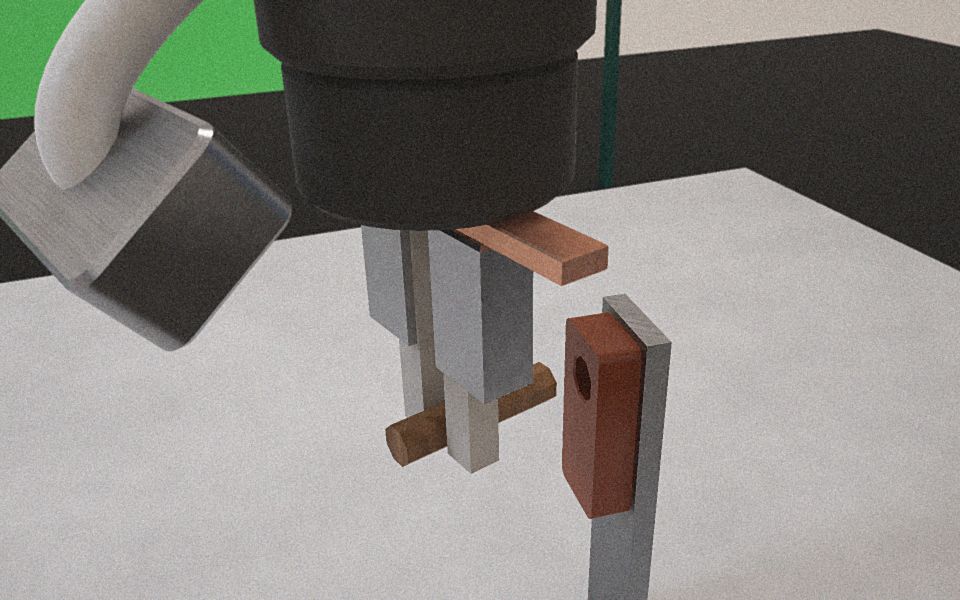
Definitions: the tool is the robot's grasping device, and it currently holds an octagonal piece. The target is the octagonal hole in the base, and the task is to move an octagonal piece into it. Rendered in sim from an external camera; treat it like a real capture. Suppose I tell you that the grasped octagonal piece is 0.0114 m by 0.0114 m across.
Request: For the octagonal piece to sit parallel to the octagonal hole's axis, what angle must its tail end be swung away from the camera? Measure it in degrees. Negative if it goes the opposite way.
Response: 17

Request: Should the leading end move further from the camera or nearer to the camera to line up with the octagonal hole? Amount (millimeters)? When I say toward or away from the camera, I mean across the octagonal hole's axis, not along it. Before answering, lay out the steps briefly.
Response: Leading end at [544, 381], octagonal hole at [581, 378]
Gap along the axis ≈ 11.9 mm
Pushed straight in, it lands at [581, 374]
Its miss has a component of 0.3 px nearer to the camera
Scale that way ≈ 1.07 px/mm
Offset = 0.3 / 1.07 = 0.3 mm
=> 0.3 mm further

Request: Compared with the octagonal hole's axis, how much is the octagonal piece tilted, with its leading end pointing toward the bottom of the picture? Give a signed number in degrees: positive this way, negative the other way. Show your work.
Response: Leading end at [544, 381]
50 mm back along its center line: [402, 443]
If it were straight, that would be at [380, 409]
The difference has a component of 36.6 px toward the bottom of the picture
At about 3.6 px/mm, that's 36.6 / 3.6 = 10.2 mm
Its tail end leans asin(10.2 / 50) = 12° that way, so its leading end points toward the top of the picture
=> -12
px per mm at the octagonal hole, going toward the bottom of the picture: 3.3
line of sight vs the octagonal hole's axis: 71°
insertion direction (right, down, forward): [0.96, -0.14, 0.23]
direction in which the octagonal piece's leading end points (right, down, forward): [0.81, -0.29, 0.51]
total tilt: 20°
